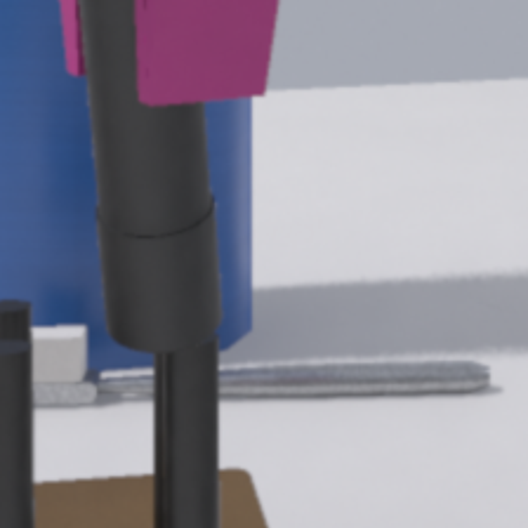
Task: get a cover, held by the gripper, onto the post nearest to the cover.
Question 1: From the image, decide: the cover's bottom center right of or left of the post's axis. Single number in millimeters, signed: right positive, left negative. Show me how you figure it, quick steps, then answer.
Bottom at (164, 321), post at (191, 337)
Gap along the axis ≈ 2.5 mm
Pushed straight on, it lands at (164, 341)
Its miss has a component of 26.2 px left
Scale that way ≈ 8.35 px/mm
Offset = 26.2 / 8.35 = 3.1 mm
Answer: -3.1

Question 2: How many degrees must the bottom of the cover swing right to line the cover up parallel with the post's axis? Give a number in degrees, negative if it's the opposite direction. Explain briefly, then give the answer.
Bottom at (164, 321)
20 mm back along its center line: (153, 181)
If it were straight, that would be at (163, 159)
The difference has a component of 10.0 px left
At about 8.57 px/mm, that's 10.0 / 8.57 = 1.2 mm
Its top leans asin(1.2 / 20) = 3° that way, so its bottom points right
Answer: -3

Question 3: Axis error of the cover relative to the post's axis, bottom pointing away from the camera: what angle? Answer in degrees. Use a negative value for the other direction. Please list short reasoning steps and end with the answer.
If it were straight, the cover would be seen about 76° from end-on
It's seen about 56° from end-on
Its top leans 76 - 56 = 20° closer to the camera, so its bottom points farther from the camera
Answer: 20

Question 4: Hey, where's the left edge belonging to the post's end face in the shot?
(162, 338)

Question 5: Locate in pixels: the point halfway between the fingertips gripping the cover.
(164, 83)

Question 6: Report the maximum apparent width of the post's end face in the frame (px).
57 px

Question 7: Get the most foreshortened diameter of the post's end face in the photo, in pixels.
13 px

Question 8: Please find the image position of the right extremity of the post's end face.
(219, 336)

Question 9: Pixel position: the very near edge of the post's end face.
(191, 344)

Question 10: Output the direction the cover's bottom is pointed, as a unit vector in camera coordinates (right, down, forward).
[-0.04, 0.90, 0.44]
